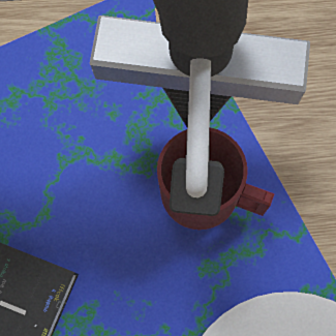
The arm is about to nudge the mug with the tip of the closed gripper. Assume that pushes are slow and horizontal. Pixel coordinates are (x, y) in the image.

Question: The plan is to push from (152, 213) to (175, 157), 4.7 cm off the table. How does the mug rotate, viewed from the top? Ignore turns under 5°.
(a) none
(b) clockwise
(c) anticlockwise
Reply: b
